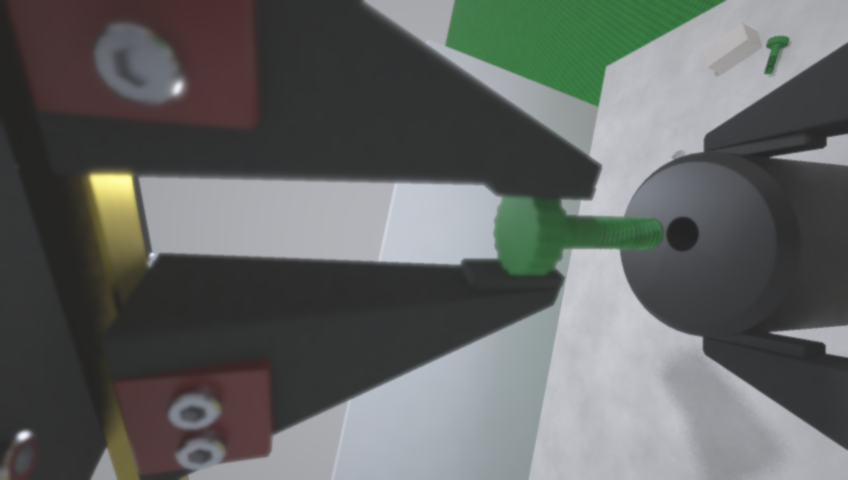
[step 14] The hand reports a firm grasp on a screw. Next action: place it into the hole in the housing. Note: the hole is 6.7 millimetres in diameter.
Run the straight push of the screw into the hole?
Yes. It's lined up and straight, so guide it straight in.
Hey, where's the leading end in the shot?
(650, 233)
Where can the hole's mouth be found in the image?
(681, 234)
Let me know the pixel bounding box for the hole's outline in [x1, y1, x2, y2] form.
[666, 216, 698, 251]
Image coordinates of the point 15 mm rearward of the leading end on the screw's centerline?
(583, 232)
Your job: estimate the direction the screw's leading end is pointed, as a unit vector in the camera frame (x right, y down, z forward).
[0.96, 0.01, 0.29]
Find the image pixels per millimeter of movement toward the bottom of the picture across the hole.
5.2
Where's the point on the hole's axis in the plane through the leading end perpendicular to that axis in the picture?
(650, 233)
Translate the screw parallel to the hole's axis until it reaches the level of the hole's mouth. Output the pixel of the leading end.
(681, 234)
